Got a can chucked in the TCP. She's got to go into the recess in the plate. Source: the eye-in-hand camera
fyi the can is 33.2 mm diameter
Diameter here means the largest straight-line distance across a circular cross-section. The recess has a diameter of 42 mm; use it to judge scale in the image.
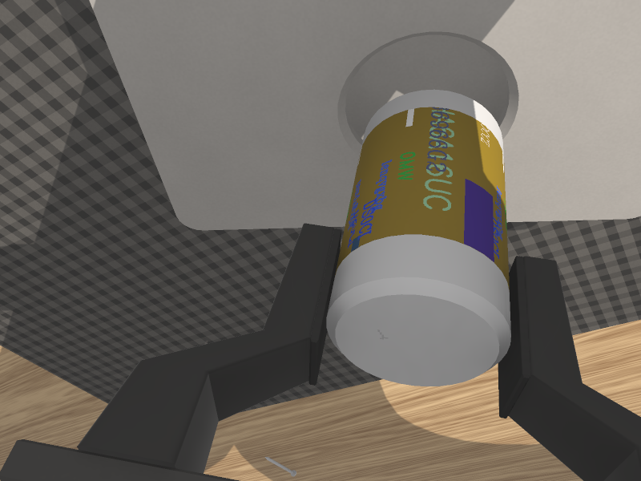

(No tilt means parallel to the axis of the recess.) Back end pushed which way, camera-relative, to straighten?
Away from the camera.
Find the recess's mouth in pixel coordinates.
(426, 112)
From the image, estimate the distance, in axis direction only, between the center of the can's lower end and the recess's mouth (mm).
12.9 mm
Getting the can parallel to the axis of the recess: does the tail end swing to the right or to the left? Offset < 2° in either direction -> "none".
Right
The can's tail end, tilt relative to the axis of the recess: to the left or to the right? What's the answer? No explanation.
Left
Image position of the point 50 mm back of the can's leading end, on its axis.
(418, 309)
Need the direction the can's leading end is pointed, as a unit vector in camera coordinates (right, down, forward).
[0.17, -0.73, 0.66]
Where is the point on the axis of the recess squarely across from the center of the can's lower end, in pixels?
(429, 145)
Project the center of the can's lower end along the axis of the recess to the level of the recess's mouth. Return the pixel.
(428, 110)
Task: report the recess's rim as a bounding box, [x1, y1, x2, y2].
[345, 39, 510, 171]
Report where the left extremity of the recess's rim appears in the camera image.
(346, 123)
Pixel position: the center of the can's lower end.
(431, 143)
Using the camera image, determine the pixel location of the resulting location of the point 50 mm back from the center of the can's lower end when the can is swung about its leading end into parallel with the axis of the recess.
(450, 316)
